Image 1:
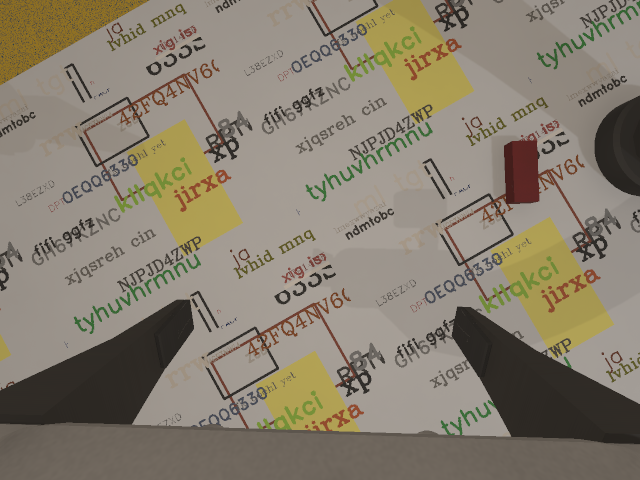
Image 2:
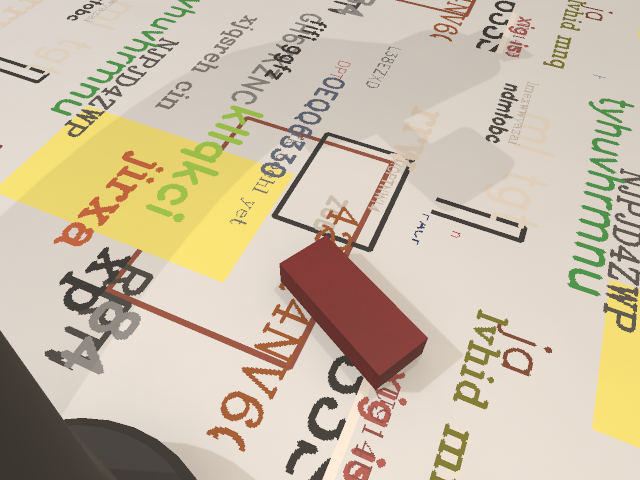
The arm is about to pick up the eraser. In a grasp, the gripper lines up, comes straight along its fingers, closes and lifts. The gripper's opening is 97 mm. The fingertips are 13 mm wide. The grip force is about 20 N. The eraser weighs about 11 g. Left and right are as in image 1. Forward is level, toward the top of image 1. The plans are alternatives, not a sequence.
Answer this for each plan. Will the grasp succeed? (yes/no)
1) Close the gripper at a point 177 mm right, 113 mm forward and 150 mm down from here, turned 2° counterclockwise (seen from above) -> yes
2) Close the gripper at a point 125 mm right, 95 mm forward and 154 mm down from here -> no
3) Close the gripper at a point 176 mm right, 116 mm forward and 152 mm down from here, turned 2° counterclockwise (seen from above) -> yes
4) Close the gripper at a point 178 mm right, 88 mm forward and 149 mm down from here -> yes
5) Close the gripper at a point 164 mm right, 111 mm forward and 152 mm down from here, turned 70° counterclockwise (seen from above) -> no
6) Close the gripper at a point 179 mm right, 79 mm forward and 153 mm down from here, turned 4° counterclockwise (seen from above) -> yes
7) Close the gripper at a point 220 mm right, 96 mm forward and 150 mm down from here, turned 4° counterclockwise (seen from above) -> no
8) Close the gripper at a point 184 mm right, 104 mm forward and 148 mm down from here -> yes
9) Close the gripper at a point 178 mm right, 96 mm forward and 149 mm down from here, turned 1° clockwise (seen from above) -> yes
